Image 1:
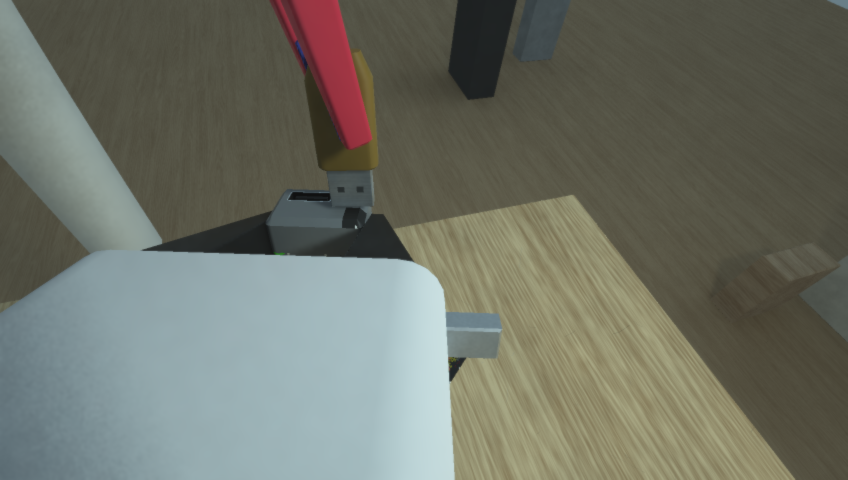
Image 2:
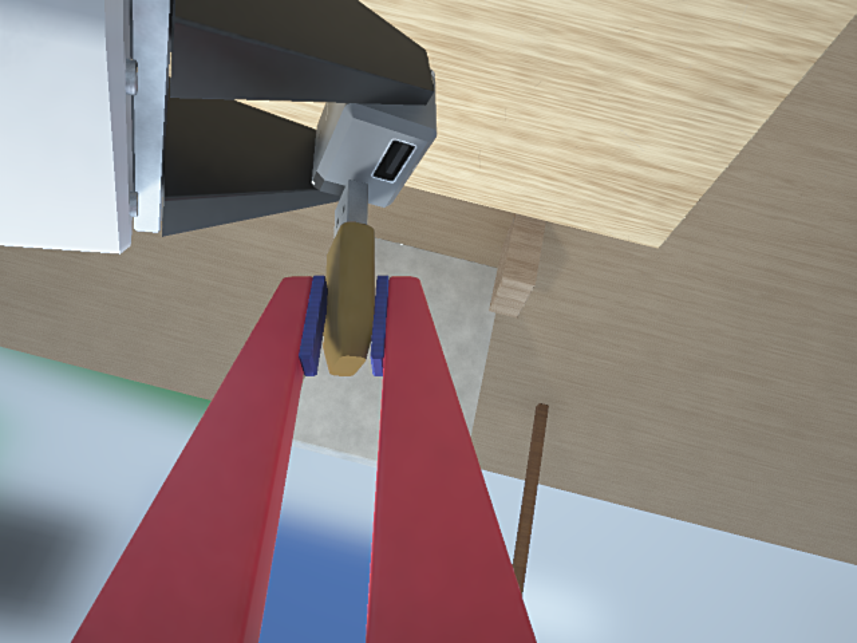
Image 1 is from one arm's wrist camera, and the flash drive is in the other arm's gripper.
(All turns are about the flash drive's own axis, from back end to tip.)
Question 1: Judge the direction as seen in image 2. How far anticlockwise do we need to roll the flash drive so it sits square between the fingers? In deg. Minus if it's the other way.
23
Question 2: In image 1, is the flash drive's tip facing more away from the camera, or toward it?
Away
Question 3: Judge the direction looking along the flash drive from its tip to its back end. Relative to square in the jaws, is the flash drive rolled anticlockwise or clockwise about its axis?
Anticlockwise
